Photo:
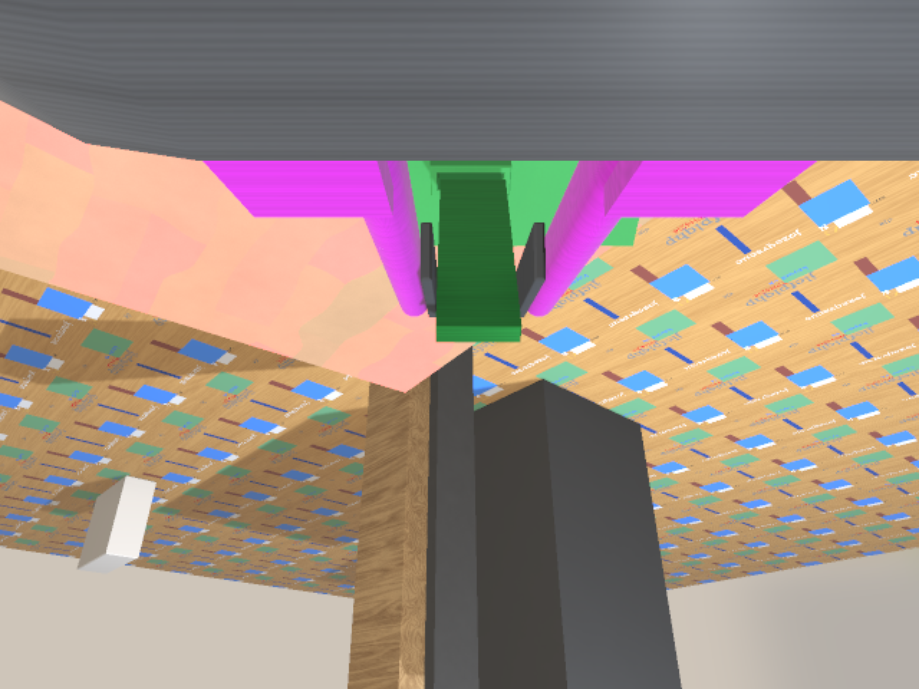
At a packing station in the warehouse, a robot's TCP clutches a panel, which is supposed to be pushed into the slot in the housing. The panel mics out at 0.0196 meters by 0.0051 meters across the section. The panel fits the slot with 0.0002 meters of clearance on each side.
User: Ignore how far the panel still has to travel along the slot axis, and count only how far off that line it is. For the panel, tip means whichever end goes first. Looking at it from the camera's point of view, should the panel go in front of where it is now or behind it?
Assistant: front
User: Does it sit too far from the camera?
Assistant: Yes.
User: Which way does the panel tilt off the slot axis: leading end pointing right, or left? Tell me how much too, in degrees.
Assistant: 0°
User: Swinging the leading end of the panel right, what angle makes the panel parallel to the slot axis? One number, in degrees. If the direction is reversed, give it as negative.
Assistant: 0
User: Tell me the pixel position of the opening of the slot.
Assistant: [470, 181]
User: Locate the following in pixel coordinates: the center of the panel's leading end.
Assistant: [472, 187]
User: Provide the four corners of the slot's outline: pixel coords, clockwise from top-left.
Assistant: [437, 173], [503, 173], [503, 189], [437, 189]
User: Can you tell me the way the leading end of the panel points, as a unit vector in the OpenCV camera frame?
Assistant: [0.00, -0.69, 0.72]
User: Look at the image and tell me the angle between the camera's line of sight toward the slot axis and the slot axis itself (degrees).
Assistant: 29°
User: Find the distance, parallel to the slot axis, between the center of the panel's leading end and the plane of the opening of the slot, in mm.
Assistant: 1.5 mm
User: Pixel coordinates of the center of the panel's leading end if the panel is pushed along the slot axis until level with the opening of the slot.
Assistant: [472, 184]
